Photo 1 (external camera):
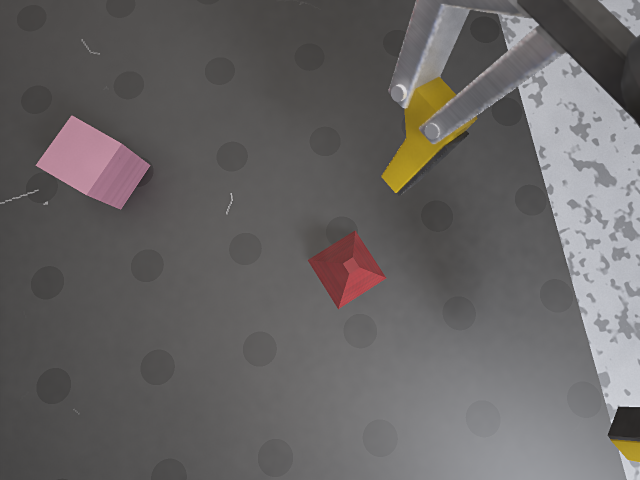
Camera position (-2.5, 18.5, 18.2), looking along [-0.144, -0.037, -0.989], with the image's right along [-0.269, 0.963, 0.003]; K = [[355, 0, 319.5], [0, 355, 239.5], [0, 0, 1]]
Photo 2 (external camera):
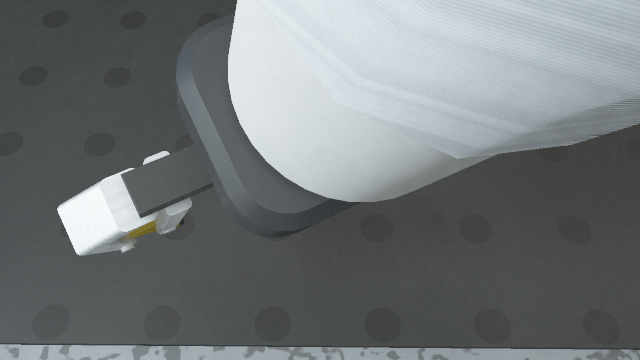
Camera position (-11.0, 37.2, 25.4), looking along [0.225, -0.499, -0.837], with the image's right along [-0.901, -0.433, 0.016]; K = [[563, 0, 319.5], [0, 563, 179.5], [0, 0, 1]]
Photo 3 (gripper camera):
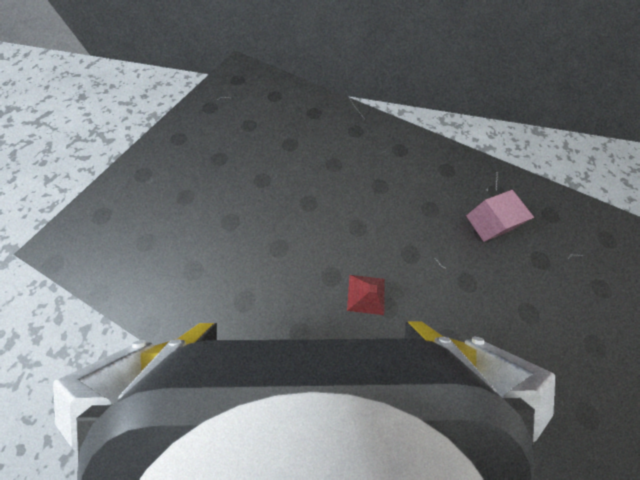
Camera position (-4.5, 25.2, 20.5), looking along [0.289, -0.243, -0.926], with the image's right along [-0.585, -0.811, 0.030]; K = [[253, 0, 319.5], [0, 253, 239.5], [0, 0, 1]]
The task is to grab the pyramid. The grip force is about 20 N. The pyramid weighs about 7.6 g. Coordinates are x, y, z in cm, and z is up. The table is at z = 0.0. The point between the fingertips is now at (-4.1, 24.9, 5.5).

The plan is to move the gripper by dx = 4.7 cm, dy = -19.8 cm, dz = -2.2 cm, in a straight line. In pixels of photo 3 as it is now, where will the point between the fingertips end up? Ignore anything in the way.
(466, 148)

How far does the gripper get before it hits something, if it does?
All the way
